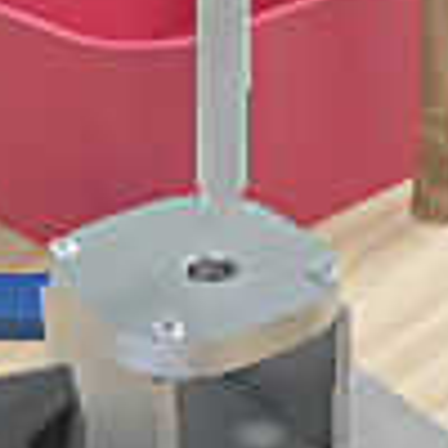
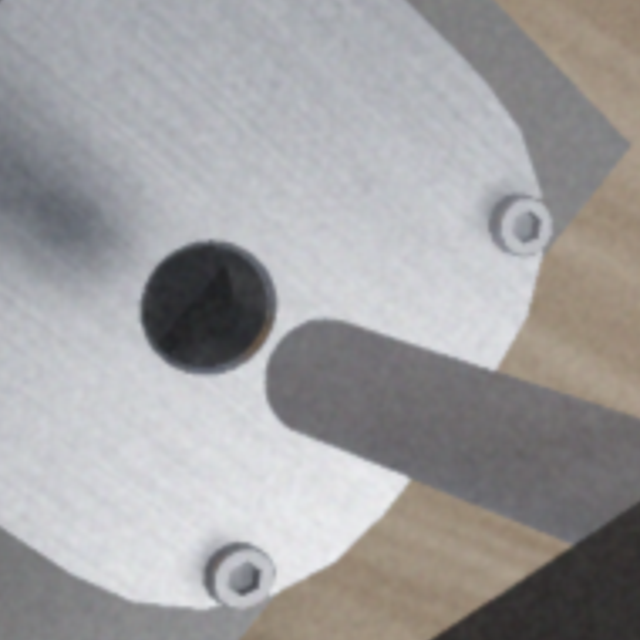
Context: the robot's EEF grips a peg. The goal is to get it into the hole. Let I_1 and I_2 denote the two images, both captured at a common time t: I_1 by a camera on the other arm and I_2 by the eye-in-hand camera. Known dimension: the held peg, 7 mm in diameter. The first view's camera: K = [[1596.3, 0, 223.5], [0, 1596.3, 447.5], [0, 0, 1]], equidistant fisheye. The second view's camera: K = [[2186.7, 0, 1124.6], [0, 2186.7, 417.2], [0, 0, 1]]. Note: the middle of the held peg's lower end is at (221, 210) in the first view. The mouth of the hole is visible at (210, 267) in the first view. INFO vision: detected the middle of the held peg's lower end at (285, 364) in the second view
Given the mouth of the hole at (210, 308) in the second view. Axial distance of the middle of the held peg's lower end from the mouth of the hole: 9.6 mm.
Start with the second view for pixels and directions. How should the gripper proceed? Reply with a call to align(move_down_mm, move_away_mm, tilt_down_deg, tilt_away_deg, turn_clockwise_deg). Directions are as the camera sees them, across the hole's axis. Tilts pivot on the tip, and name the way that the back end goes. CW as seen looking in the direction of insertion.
align(-1.5, -1.2, 1, -3, 0)
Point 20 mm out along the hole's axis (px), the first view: (207, 146)
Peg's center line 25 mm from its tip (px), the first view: (222, 47)
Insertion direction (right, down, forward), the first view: [0.02, 0.80, 0.60]
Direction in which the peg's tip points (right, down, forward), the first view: [-0.01, 0.83, 0.55]
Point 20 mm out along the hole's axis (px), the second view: (359, 364)
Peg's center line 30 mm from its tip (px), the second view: (581, 472)
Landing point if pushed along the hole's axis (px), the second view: (217, 337)
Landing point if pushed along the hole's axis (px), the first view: (223, 267)
